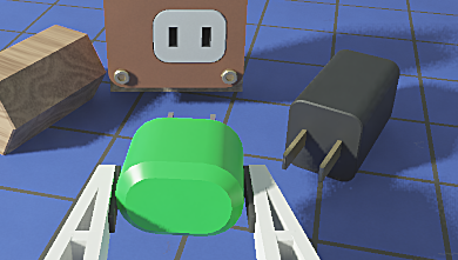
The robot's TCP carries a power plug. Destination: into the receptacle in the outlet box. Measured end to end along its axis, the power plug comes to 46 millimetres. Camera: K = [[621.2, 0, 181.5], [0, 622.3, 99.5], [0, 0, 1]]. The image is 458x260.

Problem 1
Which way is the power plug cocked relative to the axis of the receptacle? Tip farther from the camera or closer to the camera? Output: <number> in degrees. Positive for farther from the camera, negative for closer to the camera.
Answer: 8
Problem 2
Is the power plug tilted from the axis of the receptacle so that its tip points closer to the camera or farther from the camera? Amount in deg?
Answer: 8° farther
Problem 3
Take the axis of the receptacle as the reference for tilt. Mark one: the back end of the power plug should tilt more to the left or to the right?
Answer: right
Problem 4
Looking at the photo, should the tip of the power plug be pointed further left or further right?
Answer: It should be pointed further left.
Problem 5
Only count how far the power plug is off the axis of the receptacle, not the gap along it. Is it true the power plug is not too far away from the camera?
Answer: No
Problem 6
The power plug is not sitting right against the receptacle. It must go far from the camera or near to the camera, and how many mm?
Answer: Near to the camera, by 1 mm.
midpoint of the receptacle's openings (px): [189, 37]
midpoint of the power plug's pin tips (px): [192, 122]
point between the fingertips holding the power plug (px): [182, 172]
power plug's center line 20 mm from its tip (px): [186, 153]
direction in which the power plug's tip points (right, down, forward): [0.09, -0.40, 0.91]
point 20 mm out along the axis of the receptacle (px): [190, 61]
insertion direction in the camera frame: [0.00, -0.51, 0.86]
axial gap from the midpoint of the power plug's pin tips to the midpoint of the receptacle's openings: 57 mm
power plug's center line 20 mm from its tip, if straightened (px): [193, 161]
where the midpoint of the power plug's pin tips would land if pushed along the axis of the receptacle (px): [189, 40]
